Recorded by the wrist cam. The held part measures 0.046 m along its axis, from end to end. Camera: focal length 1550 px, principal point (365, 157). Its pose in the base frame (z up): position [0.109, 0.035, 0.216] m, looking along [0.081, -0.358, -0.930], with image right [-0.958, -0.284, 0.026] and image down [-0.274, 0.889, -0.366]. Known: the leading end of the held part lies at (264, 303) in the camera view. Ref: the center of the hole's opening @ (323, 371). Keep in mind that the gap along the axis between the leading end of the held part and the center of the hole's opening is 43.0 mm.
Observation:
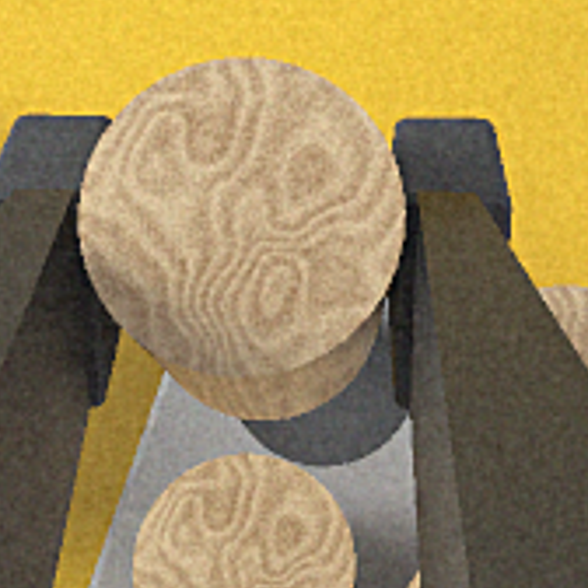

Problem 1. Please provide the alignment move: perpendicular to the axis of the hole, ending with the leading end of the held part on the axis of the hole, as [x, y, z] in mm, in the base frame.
[-4.6, -5.1, 0.0]
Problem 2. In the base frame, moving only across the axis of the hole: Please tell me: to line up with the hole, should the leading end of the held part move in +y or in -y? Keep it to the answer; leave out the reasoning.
-y
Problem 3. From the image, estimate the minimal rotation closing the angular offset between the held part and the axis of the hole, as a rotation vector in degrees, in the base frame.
[8, 2, 0]
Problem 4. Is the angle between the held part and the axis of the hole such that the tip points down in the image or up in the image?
Up
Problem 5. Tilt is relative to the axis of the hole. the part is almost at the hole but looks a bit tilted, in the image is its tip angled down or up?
its tip is angled up.
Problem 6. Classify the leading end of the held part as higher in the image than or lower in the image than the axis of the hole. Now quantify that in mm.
4 mm lower
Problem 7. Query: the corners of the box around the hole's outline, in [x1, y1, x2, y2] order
[228, 281, 417, 466]
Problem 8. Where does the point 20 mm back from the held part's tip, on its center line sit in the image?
(256, 271)
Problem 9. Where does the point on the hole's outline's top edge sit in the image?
(324, 280)
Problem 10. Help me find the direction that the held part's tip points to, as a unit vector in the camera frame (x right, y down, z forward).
[-0.03, 0.23, 0.97]
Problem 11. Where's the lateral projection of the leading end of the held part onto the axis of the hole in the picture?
(323, 269)
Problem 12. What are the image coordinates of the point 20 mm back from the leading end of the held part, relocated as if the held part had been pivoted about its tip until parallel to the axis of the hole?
(256, 239)
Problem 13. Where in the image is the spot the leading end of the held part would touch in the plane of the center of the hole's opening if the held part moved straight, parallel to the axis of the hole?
(276, 399)
